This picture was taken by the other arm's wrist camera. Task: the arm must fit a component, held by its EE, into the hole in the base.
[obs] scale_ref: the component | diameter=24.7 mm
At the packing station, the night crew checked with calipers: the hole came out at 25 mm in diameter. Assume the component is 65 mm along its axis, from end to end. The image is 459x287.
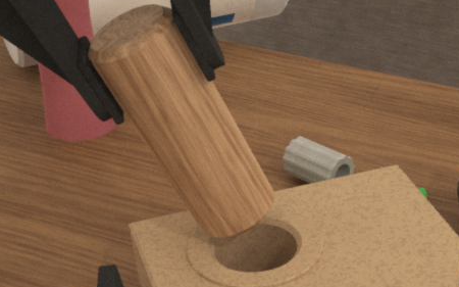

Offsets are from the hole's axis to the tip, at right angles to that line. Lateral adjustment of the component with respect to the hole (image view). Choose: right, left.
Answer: Right
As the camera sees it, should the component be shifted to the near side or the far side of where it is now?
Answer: the near side
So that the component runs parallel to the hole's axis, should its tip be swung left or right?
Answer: left
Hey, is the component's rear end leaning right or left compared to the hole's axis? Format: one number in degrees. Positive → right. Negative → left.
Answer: -21
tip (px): [239, 213]
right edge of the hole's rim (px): [296, 239]
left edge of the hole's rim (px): [213, 247]
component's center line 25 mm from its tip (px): [200, 148]
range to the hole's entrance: 27.3 cm
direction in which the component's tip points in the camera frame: [0.35, 0.67, 0.66]
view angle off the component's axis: 58 deg
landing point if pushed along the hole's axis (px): [241, 230]
